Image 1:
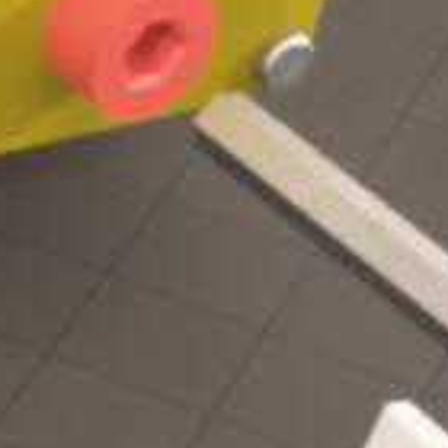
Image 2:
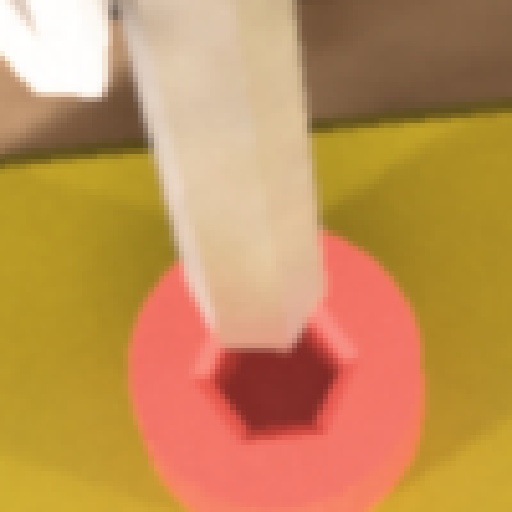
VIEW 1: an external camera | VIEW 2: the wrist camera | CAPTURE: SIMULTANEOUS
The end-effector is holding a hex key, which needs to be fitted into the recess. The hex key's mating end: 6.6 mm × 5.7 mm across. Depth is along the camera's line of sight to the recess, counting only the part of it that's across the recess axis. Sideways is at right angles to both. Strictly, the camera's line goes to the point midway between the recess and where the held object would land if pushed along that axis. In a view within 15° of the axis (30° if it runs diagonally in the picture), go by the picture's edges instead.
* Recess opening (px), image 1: [155, 54]
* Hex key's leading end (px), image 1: [216, 118]
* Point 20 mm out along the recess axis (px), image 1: [286, 163]
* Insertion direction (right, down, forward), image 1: [-0.49, -0.59, 0.65]
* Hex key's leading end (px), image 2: [258, 292]
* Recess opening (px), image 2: [275, 366]
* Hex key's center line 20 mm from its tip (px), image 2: [239, 189]
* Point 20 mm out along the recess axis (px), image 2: [258, 265]
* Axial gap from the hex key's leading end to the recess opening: 9.7 mm
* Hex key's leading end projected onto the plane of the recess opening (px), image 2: [266, 339]
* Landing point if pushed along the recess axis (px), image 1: [154, 66]
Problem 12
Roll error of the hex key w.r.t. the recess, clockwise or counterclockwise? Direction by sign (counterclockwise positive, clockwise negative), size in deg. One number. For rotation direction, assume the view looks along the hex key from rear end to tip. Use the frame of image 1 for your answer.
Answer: -9
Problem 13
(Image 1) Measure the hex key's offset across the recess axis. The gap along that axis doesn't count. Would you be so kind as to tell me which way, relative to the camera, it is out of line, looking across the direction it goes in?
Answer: Away from the camera
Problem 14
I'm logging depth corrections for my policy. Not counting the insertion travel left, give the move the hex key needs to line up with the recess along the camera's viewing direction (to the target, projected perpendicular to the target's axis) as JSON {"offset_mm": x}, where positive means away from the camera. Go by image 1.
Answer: {"offset_mm": -1.1}
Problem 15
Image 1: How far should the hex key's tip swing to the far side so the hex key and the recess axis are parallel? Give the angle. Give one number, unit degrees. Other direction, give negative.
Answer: -1
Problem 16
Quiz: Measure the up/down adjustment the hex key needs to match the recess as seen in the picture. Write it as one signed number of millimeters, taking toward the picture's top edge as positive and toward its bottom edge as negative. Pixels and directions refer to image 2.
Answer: -1.4 mm
